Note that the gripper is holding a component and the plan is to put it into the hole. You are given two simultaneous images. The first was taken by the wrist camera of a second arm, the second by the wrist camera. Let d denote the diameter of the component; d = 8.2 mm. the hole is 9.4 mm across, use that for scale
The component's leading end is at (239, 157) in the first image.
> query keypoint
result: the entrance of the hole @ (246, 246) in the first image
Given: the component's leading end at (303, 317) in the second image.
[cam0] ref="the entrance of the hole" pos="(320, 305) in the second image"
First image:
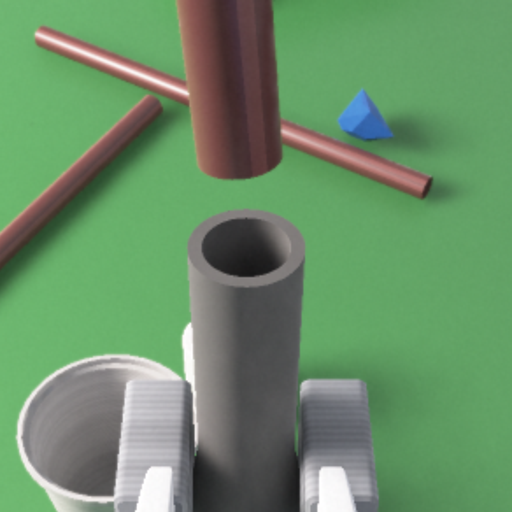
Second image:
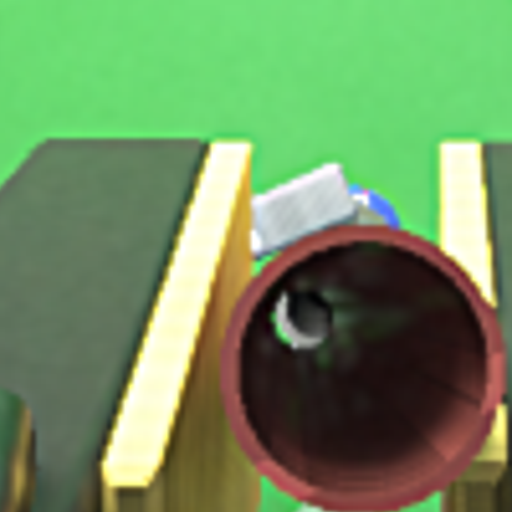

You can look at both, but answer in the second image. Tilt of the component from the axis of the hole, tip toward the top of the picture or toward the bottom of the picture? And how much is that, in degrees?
7 degrees down
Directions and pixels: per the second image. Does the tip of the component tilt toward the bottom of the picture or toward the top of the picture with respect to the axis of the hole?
Down
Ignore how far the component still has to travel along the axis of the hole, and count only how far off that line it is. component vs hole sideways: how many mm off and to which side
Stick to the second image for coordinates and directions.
1 mm, left
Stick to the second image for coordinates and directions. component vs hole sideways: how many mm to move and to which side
1 mm, right
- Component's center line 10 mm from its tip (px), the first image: (229, 56)
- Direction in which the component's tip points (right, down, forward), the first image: [0.09, 0.73, 0.67]
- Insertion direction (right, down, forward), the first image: [0.00, 0.65, 0.76]
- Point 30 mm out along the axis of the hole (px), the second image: (304, 339)
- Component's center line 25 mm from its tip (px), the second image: (306, 319)
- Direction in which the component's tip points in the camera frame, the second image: [-0.10, 0.17, 0.98]
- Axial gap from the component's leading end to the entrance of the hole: 12 mm
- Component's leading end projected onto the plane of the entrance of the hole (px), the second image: (310, 304)
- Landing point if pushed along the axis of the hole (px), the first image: (240, 254)
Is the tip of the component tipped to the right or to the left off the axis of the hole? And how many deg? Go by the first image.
5 degrees right
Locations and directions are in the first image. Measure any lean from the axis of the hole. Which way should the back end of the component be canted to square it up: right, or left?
It should be canted right.
